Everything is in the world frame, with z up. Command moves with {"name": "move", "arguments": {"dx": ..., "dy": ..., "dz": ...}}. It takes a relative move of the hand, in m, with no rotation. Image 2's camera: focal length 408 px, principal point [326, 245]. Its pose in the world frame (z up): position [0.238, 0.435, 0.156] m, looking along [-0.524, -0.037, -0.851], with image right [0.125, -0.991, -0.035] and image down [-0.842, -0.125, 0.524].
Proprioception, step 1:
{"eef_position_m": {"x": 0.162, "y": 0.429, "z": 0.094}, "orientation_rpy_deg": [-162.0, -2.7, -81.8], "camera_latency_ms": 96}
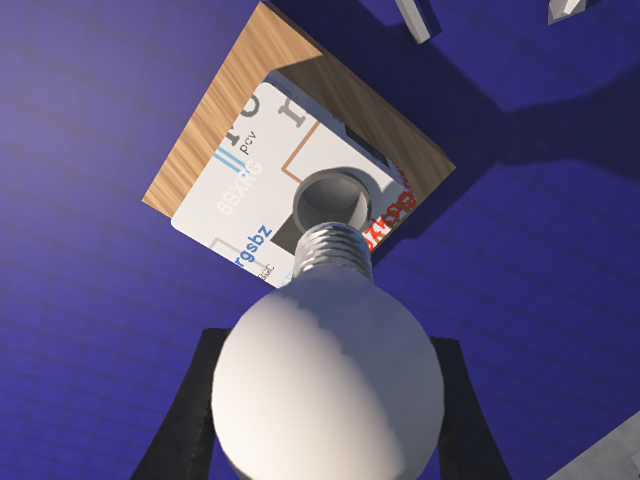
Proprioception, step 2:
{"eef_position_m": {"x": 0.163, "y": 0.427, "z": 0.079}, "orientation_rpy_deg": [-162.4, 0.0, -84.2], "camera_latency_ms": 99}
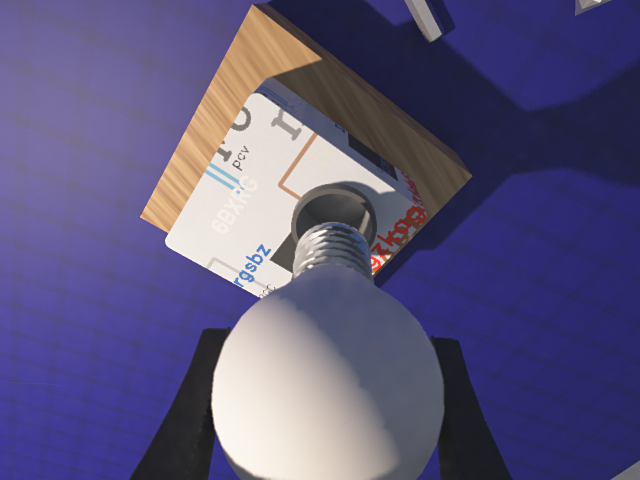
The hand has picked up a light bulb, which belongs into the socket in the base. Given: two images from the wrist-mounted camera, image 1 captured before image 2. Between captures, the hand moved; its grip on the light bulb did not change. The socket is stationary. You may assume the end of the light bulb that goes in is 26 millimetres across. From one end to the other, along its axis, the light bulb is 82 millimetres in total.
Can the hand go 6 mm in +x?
{"name": "move", "arguments": {"dx": 0.006, "dy": 0.000, "dz": 0.000}}
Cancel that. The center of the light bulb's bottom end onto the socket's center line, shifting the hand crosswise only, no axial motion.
{"name": "move", "arguments": {"dx": 0.004, "dy": 0.001, "dz": 0.000}}
